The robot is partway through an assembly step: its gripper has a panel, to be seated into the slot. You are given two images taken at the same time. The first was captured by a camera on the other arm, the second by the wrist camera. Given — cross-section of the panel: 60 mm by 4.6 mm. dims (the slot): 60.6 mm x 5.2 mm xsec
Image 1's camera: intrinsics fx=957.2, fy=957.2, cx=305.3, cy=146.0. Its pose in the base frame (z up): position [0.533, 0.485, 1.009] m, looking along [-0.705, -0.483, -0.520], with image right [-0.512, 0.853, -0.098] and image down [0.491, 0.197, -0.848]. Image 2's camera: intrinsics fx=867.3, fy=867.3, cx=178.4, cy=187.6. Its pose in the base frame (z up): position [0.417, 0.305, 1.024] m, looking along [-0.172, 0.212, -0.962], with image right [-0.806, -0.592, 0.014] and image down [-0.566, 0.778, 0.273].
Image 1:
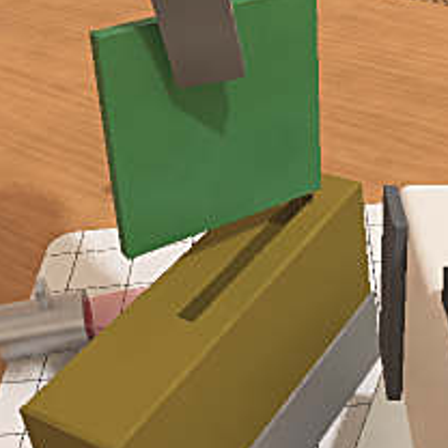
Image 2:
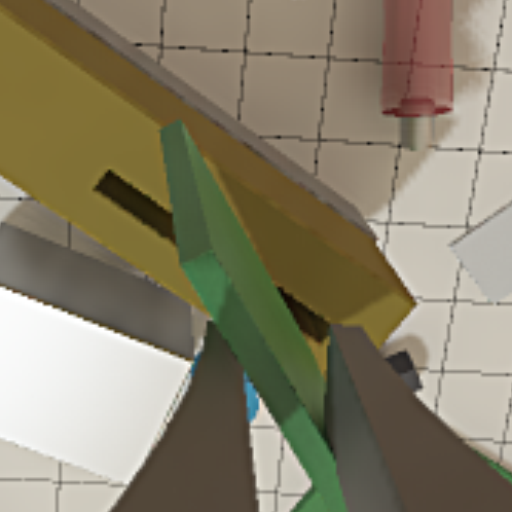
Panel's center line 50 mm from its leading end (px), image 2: [284, 385]
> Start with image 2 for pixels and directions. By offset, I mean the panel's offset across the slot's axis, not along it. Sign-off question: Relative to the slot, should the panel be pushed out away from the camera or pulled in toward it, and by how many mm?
Out away from the camera, 5 mm
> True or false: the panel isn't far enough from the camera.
True
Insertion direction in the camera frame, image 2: [-0.01, -0.27, 0.96]
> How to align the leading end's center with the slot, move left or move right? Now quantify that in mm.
Left, 5 mm
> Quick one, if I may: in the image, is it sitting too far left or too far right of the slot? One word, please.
right
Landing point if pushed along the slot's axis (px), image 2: [237, 234]
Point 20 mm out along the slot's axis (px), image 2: [223, 296]
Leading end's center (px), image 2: [240, 248]
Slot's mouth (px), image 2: [217, 259]
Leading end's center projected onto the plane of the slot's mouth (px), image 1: [230, 243]
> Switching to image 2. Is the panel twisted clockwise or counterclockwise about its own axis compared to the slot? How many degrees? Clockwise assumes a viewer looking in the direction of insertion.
Clockwise, 25 degrees
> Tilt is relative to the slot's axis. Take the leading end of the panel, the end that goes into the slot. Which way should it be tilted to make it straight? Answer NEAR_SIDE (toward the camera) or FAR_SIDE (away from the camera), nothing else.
FAR_SIDE
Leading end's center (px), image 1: [226, 219]
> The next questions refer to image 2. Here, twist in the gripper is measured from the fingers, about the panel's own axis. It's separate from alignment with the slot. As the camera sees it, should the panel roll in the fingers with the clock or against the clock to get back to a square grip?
with the clock
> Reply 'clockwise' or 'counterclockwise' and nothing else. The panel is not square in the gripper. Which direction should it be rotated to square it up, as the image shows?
clockwise
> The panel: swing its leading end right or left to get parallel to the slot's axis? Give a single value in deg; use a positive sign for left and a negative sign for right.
-2
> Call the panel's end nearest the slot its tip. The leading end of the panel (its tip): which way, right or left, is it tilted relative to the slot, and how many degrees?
Left, 2°
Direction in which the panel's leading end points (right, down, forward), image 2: [-0.06, -0.34, 0.94]
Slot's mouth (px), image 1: [250, 249]
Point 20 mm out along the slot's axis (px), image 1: [241, 189]
